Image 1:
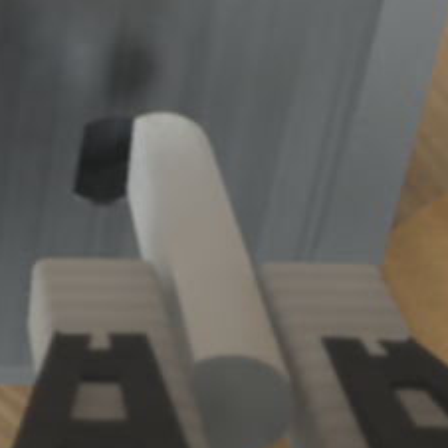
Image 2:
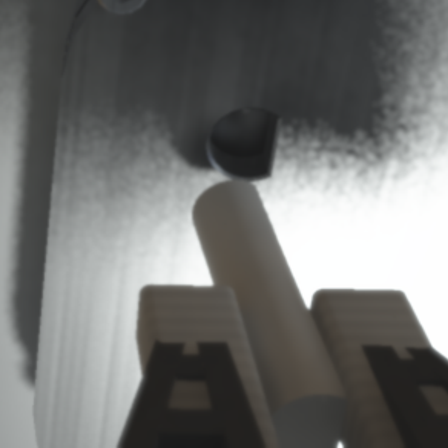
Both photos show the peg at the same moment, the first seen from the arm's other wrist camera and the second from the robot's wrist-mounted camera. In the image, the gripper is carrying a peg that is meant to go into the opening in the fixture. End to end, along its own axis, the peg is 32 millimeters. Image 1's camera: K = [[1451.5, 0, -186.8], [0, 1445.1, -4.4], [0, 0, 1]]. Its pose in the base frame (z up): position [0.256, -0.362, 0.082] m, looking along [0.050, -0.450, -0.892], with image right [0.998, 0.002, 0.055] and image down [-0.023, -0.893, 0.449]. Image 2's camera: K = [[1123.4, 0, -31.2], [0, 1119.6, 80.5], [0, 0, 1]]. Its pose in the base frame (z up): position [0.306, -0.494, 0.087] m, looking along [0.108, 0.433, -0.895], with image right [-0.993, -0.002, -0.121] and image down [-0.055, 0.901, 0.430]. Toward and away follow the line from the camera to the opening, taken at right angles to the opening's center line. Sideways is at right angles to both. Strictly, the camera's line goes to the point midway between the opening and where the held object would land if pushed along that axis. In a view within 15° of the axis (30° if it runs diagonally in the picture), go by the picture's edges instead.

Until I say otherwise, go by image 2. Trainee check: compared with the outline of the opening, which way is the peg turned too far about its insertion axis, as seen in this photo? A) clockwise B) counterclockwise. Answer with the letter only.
B
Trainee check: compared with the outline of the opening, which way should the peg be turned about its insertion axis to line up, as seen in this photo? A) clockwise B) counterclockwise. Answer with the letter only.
A
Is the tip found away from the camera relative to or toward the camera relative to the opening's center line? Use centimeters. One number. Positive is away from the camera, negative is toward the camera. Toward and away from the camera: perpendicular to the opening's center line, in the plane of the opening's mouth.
0.41
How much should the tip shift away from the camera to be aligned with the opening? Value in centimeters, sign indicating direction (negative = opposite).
-0.41
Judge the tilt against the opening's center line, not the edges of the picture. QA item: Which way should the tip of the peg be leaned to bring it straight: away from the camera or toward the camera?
The tip should be leaned 4.7° away from the camera.
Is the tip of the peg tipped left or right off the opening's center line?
left
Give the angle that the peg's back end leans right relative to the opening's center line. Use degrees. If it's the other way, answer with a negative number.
6.8
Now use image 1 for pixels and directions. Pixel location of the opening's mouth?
[109, 162]
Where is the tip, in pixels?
[159, 156]
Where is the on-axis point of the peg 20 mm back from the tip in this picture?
[198, 298]
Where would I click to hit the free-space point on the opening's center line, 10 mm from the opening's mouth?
[137, 228]
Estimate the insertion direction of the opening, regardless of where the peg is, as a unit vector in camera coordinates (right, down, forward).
[-0.06, -0.45, 0.89]
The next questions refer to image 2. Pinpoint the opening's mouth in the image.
[249, 145]
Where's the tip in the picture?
[230, 211]
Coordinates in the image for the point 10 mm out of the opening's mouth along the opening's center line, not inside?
[259, 191]
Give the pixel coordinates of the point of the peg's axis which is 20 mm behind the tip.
[277, 336]
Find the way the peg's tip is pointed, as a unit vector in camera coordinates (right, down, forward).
[-0.02, -0.48, 0.88]
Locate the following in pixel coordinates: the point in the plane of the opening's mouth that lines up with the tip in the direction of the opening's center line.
[225, 181]
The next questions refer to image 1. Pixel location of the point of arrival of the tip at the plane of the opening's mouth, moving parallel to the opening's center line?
[139, 115]
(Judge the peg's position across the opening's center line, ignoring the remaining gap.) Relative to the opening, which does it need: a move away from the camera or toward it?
away
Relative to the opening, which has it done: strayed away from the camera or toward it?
toward
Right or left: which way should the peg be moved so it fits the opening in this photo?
left
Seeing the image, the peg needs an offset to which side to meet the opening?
The left
